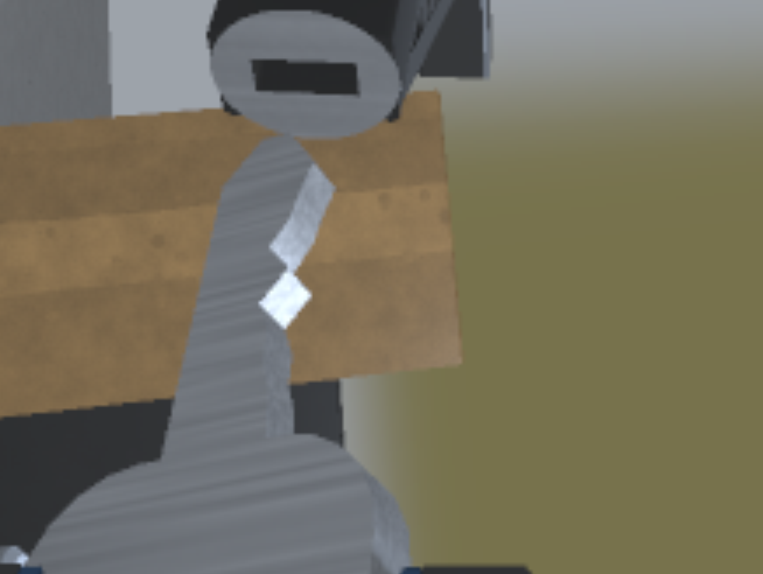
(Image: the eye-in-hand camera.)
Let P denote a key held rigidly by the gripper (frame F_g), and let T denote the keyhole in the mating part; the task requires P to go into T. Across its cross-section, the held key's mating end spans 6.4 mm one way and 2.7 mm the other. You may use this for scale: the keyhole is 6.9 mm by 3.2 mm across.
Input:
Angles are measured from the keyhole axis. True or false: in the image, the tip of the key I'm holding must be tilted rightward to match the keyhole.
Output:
True
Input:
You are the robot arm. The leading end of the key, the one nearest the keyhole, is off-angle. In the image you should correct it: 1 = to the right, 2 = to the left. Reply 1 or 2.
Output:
1
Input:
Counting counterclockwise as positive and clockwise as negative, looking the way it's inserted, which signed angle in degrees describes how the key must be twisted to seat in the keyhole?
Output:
-23°
